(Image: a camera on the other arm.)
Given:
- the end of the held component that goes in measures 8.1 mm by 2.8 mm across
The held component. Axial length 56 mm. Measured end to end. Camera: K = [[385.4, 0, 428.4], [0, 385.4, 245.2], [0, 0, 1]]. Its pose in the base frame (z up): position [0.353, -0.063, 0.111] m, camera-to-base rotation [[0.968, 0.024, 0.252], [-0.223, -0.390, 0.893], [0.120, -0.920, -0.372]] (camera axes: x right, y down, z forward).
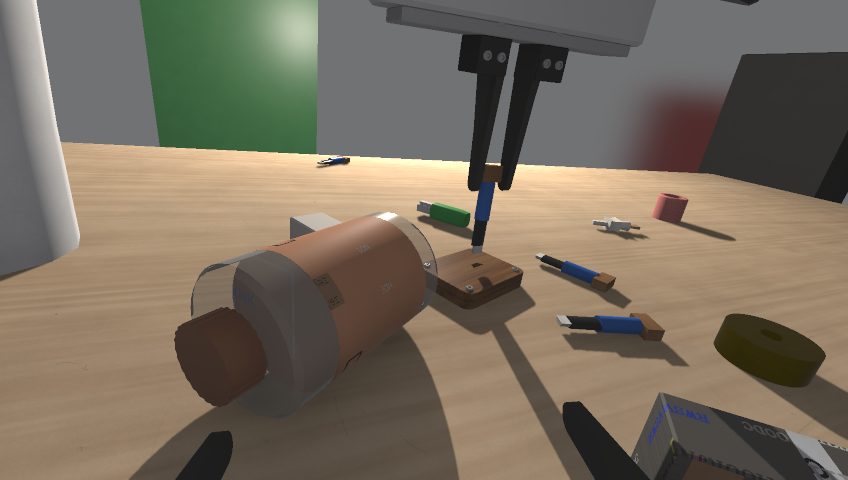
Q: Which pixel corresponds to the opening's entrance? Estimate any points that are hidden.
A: (476,264)
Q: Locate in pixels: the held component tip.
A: (475,252)
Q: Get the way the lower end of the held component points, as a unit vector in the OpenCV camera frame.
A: [-0.13, 0.95, 0.28]
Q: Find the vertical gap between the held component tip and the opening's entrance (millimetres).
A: 8.5 mm
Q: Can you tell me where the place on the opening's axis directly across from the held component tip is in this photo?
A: (478,252)
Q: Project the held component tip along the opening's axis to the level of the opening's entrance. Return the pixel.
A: (473,264)
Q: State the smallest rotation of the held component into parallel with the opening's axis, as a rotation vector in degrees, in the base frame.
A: [5, -2, 0]
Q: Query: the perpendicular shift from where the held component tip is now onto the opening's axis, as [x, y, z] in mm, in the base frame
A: [1.8, -0.3, 0.0]
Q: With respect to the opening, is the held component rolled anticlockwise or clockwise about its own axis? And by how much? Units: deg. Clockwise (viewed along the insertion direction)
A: Can't tell exactly from this view: somewhere between 27° clockwise and 10° anticlockwise. I'd look again from closer, or from another side.
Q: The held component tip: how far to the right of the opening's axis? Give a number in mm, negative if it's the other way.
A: -1.8
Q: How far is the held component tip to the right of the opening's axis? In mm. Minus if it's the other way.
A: -1.8
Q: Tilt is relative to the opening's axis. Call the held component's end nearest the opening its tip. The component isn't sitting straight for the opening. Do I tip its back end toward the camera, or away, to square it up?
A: Toward
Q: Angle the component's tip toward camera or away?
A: away
